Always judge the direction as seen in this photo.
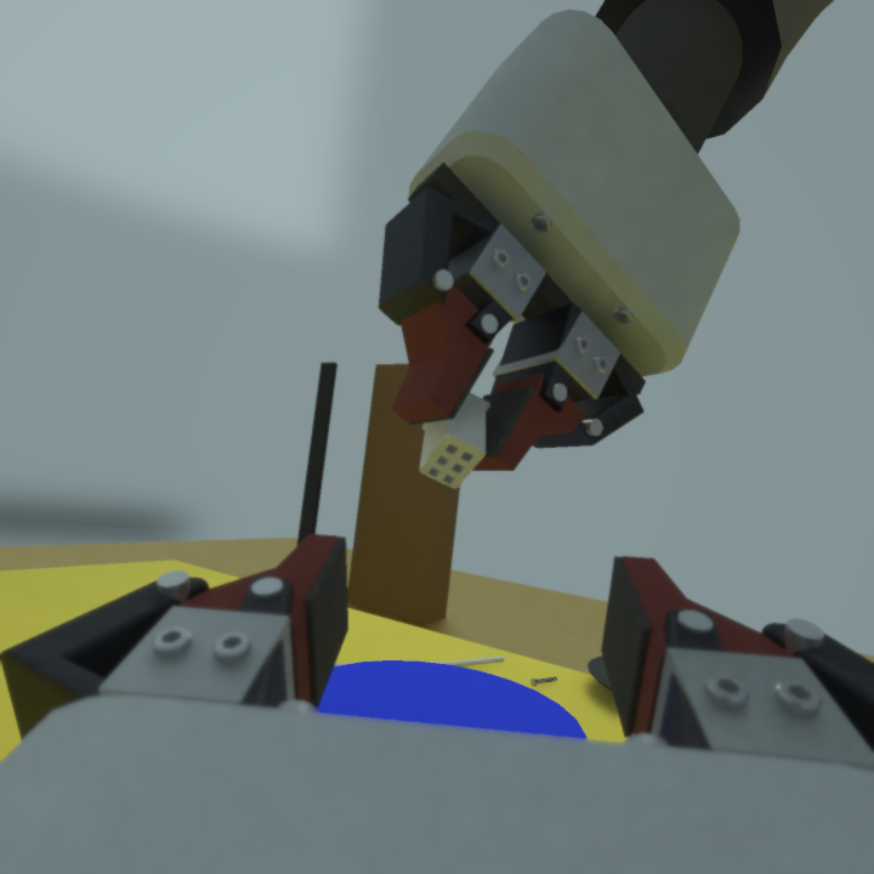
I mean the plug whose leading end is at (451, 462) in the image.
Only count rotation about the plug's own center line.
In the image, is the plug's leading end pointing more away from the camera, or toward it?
toward

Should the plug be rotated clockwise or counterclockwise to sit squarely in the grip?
clockwise
